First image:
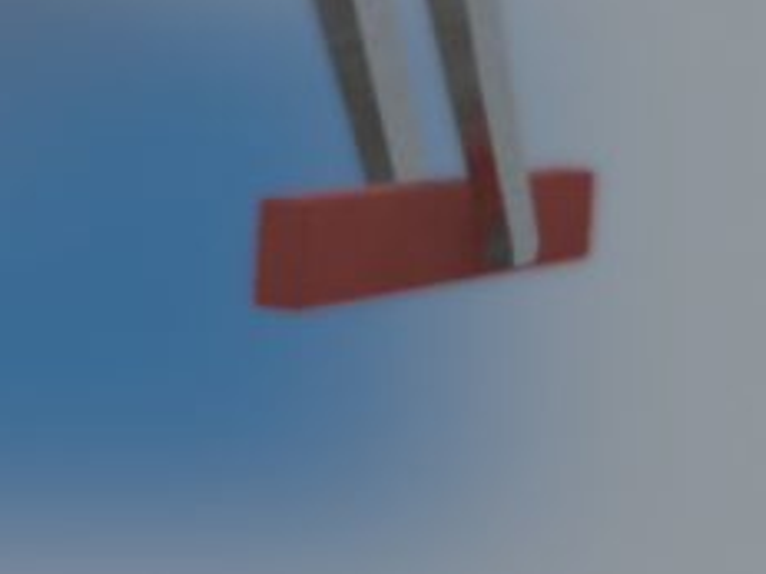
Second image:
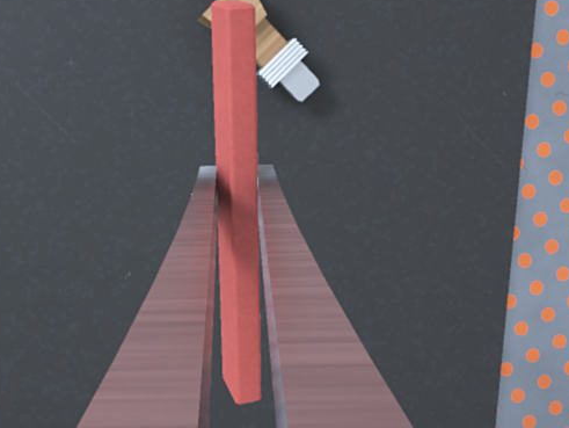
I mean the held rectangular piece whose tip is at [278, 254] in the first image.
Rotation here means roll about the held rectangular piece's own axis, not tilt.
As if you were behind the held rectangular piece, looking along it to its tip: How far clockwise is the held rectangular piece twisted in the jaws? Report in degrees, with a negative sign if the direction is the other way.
-17
